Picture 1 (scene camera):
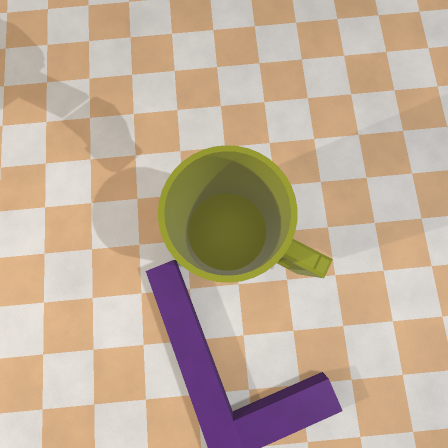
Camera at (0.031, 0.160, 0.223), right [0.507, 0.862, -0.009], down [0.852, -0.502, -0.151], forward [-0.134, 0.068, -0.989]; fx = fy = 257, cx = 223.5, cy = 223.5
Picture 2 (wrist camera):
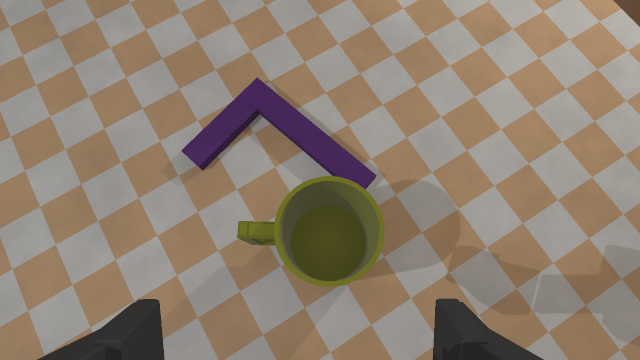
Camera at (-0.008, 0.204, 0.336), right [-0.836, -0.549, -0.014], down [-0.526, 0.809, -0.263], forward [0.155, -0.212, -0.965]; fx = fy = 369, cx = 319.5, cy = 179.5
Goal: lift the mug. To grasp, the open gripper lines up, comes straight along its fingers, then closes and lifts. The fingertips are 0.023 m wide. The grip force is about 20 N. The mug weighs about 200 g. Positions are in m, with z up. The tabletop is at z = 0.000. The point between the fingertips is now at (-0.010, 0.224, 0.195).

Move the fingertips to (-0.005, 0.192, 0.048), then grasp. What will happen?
It's held firmly, and lifts cleanly.

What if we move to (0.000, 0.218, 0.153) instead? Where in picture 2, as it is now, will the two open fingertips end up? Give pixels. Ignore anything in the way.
(191, 297) and (396, 297)

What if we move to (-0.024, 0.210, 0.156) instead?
(242, 311) and (453, 311)
